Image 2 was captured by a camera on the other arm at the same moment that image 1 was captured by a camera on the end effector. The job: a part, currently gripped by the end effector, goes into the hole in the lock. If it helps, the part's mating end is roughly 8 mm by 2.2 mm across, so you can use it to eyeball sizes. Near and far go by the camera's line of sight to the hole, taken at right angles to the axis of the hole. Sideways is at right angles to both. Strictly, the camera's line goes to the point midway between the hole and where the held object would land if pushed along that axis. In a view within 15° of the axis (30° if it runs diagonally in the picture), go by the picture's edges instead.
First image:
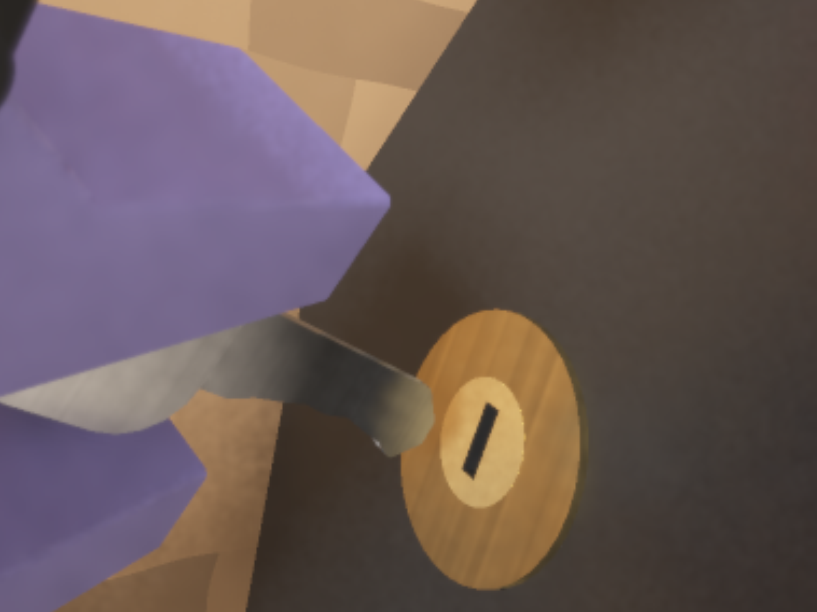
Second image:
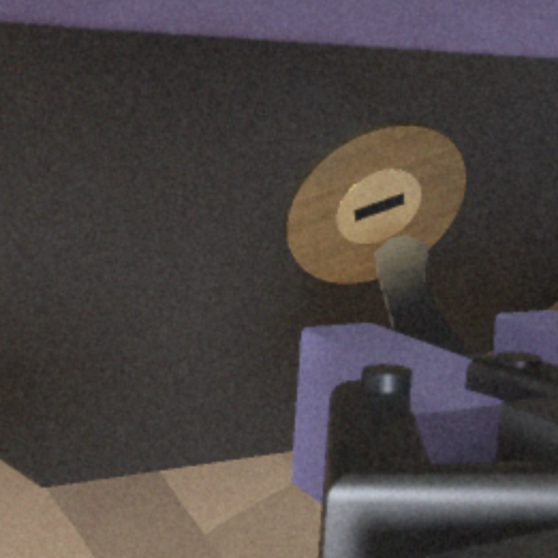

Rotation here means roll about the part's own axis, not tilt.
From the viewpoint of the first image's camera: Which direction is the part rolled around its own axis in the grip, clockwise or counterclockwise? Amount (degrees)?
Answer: 22.7° counterclockwise
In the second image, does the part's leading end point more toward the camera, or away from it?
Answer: away
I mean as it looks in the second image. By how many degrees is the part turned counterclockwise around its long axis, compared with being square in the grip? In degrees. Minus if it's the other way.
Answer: +22.7
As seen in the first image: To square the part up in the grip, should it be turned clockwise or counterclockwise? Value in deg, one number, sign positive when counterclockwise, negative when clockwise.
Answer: -22.7
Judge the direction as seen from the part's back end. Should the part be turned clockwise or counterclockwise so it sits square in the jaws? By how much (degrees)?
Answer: 22.7° clockwise
